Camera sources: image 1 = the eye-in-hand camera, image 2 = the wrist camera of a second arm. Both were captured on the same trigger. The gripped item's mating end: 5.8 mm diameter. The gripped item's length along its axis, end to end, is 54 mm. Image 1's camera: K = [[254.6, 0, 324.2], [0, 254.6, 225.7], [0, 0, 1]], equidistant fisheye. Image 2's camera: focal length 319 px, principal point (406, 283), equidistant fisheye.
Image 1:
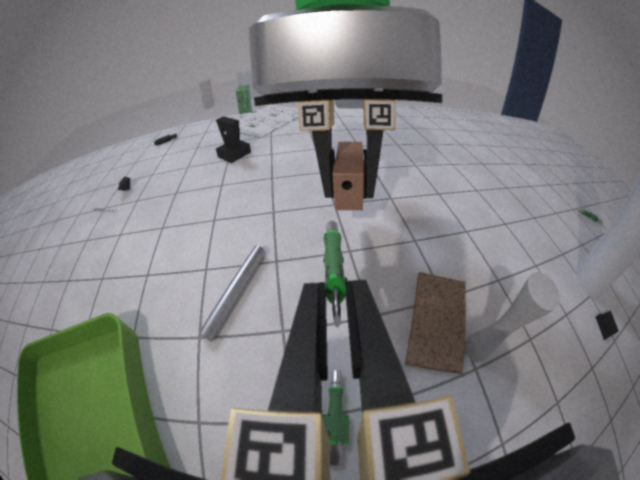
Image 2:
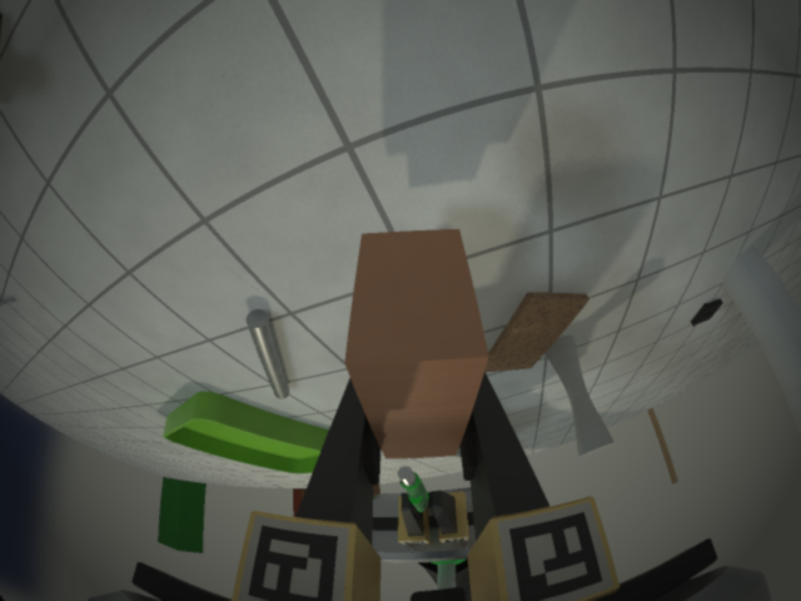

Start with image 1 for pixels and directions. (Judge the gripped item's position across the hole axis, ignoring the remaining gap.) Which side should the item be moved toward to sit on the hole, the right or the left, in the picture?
right
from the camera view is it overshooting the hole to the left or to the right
to the left
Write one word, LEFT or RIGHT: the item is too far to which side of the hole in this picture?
LEFT
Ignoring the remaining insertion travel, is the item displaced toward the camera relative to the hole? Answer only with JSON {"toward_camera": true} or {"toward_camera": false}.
{"toward_camera": true}
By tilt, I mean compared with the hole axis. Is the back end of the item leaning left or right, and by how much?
Right, 7°
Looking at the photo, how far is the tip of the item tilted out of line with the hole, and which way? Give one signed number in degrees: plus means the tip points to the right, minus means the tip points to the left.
-7°
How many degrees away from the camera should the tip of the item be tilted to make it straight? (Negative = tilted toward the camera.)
-9°
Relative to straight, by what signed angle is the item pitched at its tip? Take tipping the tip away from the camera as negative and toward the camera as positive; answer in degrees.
-9°
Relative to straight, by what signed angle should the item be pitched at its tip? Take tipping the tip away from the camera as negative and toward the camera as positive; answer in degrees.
+9°
